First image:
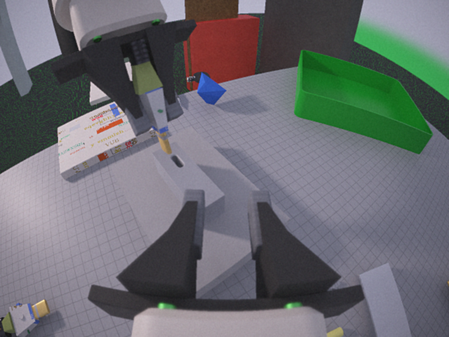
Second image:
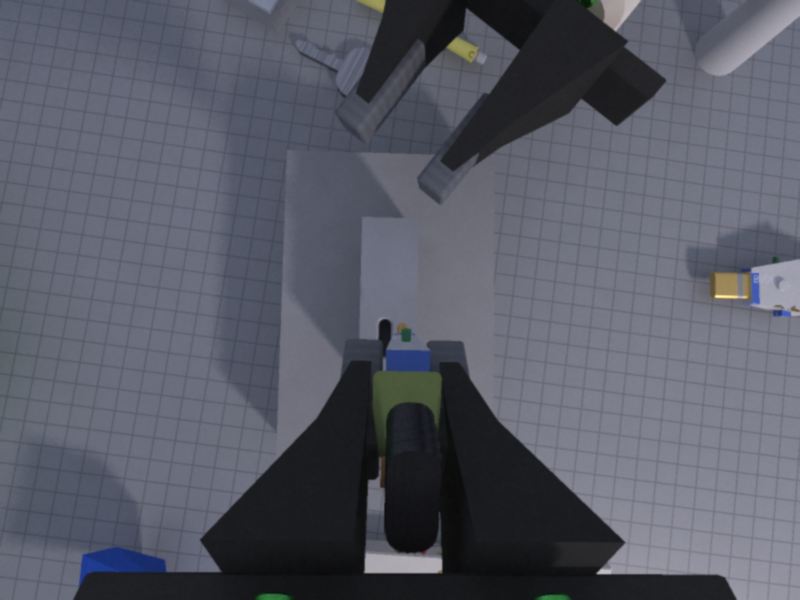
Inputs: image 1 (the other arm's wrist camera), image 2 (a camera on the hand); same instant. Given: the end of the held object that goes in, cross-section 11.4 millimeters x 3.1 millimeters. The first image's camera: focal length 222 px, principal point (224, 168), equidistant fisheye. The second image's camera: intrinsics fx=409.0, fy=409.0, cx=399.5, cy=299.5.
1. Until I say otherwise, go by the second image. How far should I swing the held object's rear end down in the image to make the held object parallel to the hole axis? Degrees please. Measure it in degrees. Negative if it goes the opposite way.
-17.6
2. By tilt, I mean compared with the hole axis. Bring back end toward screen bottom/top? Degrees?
Toward screen top, 17.6°
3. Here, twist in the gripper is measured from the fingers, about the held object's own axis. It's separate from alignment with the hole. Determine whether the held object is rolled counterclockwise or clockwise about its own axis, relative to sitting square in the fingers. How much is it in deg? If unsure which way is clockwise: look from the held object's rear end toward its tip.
0.0°
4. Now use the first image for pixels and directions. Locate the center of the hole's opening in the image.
(177, 160)
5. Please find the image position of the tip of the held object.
(167, 150)
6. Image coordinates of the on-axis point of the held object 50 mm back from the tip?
(142, 71)
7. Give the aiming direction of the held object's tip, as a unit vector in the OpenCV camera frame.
[0.17, 0.81, 0.56]
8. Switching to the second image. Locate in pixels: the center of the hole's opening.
(384, 337)
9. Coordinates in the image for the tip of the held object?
(402, 340)
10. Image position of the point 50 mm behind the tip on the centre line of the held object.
(408, 436)
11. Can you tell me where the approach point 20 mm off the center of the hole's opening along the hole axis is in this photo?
(384, 340)
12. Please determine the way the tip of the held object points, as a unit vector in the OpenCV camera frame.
[-0.02, -0.24, 0.97]
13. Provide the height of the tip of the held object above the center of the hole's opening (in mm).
11.9 mm
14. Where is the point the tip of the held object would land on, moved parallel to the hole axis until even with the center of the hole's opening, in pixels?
(400, 339)
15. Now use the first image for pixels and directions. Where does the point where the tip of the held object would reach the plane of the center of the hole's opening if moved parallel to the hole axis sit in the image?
(170, 164)
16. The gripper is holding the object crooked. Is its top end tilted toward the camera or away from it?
away
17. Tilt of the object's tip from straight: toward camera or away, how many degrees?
Toward, 16.7°
